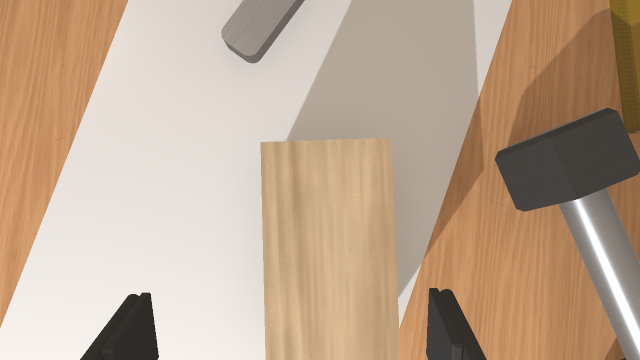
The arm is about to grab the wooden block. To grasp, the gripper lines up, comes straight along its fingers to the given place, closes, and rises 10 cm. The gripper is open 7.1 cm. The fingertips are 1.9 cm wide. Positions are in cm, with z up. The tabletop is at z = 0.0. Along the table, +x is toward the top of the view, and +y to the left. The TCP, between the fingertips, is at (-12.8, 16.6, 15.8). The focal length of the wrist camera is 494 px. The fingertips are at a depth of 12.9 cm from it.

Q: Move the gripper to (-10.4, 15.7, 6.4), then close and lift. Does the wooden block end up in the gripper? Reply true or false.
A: true
